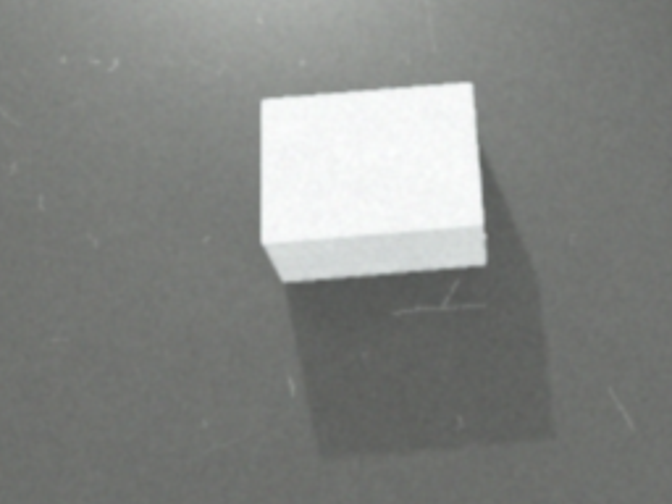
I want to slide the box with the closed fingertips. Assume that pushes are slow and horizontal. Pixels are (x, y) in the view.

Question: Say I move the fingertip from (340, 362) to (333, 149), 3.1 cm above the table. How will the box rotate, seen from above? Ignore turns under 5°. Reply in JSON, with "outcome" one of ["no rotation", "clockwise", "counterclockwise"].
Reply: {"outcome": "clockwise"}
